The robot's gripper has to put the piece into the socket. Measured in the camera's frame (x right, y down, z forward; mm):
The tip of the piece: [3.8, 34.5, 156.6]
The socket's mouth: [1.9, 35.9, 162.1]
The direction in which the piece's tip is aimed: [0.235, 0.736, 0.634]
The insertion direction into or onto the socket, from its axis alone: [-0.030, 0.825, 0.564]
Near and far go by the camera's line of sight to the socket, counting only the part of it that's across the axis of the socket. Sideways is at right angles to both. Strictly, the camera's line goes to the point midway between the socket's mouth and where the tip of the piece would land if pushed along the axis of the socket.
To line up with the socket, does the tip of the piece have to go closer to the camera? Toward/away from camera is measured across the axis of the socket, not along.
No
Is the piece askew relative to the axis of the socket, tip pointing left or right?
Right
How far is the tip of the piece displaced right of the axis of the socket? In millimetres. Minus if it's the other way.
2.0
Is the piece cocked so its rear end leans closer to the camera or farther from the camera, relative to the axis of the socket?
Closer
